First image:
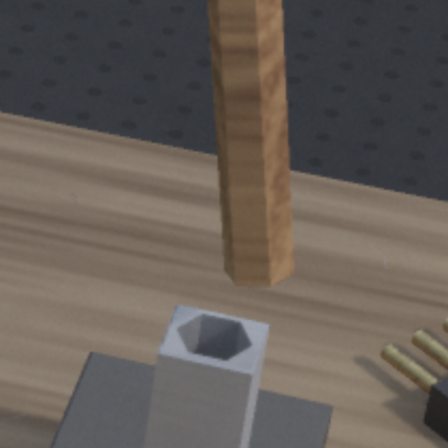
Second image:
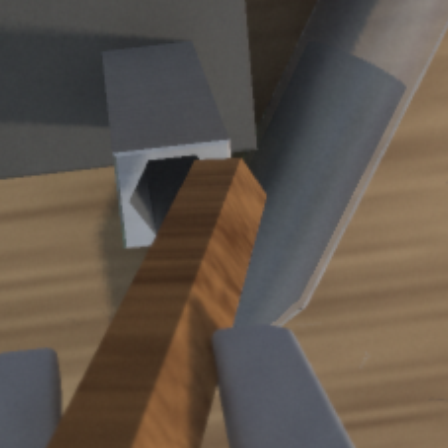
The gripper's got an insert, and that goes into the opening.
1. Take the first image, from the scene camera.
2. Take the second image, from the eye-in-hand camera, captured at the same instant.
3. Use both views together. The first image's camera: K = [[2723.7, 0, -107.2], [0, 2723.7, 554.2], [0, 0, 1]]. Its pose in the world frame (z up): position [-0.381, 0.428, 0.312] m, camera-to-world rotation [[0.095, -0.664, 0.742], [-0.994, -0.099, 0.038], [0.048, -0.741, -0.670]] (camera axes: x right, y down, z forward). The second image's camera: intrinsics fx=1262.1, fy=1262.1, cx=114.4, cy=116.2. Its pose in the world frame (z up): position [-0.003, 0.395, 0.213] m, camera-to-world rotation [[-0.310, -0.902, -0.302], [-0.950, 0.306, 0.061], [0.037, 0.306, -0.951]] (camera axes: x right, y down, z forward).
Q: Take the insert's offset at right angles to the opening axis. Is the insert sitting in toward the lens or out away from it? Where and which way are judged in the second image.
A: in

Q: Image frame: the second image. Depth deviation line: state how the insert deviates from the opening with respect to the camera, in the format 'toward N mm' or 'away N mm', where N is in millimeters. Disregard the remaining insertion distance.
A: toward 2.7 mm

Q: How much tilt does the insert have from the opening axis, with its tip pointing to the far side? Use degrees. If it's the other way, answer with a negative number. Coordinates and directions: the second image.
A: 9

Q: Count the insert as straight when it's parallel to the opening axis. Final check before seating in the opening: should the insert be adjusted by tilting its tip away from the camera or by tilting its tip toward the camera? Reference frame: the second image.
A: It should be adjusted by tilting its tip 9° toward the camera.

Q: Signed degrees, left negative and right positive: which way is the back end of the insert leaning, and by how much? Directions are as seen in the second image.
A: -11°
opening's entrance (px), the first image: (214, 336)
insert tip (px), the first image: (259, 273)
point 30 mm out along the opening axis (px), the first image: (241, 165)
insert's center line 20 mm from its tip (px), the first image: (252, 146)
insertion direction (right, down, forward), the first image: [-0.05, 0.74, 0.67]
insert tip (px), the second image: (221, 196)
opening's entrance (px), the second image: (176, 196)
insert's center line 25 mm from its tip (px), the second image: (193, 268)
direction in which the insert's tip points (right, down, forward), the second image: [0.19, -0.21, 0.96]
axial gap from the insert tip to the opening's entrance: 10.3 mm
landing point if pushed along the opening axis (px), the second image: (211, 165)
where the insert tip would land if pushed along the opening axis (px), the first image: (249, 330)

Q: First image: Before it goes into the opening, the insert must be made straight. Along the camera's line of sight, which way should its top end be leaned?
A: Toward the camera
